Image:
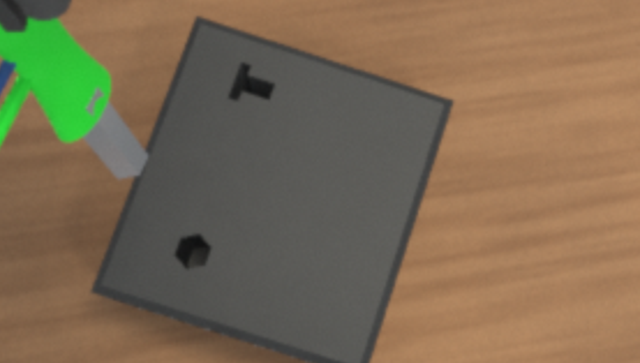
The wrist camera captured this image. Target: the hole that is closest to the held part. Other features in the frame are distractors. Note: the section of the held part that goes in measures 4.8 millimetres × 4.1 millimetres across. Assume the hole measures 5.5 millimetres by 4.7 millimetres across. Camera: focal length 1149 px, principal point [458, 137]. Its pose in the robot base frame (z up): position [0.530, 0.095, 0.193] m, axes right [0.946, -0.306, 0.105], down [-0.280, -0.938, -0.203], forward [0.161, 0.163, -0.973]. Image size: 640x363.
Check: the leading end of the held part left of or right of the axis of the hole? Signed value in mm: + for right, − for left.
-2.3
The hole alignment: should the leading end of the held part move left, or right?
right
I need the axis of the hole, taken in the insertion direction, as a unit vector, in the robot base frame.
[0.00, 0.00, -1.00]
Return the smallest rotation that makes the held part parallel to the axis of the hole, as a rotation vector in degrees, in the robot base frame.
[12, 3, 0]
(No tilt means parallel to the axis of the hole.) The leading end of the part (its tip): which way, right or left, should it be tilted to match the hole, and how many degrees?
Left, 7°
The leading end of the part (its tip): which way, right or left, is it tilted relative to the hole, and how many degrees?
Right, 7°
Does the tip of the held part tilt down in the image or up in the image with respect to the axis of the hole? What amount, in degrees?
down, 10°
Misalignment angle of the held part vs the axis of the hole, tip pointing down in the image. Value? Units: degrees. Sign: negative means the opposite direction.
10
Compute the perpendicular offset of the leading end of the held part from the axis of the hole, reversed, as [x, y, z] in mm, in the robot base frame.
[0.5, -5.9, 0.0]
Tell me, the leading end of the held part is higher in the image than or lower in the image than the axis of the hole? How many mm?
higher, 5.5 mm
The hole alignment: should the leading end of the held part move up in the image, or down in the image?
down
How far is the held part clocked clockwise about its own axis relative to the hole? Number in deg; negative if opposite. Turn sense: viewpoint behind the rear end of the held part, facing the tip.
3
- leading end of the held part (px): [127, 160]
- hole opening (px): [193, 251]
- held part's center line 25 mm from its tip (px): [51, 63]
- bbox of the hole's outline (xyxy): [175, 234, 210, 268]
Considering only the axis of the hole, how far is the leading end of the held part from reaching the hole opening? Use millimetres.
Unclear when looking along the axis: probably 29 to 47 mm. A look from the side would help.
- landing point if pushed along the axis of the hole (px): [178, 214]
